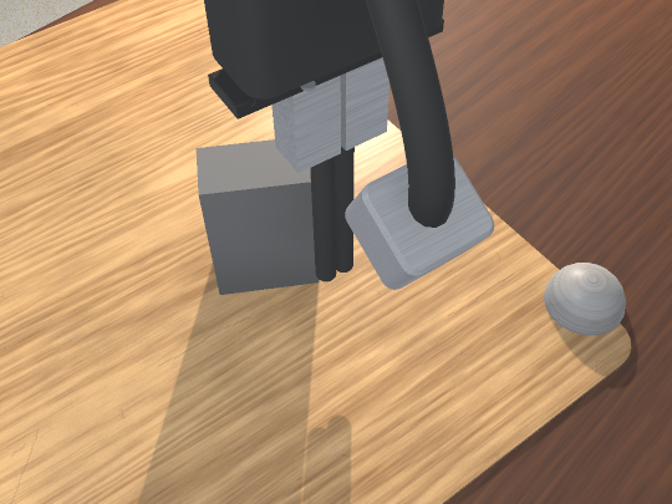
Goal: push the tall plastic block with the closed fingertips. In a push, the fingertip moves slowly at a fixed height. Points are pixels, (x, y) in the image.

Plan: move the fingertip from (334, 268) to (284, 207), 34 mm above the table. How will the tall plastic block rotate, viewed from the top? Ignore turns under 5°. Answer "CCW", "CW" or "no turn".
CCW
